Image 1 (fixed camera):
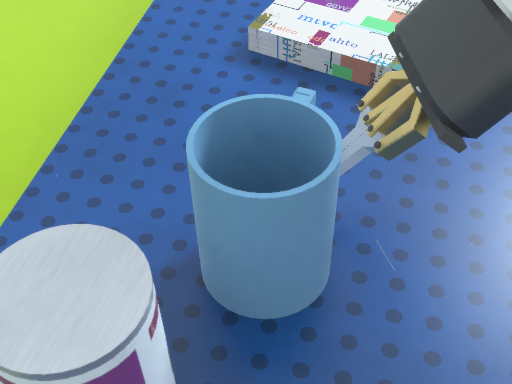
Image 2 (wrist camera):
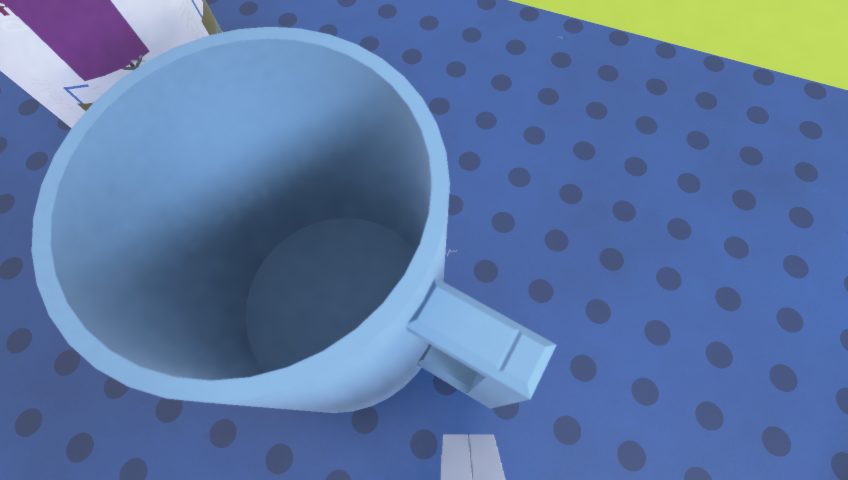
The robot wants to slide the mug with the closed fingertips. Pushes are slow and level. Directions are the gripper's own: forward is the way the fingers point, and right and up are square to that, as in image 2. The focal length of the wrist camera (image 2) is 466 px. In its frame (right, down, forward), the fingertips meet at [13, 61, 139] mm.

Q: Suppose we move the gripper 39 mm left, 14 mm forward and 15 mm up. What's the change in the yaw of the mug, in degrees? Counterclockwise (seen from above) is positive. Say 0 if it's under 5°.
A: -17
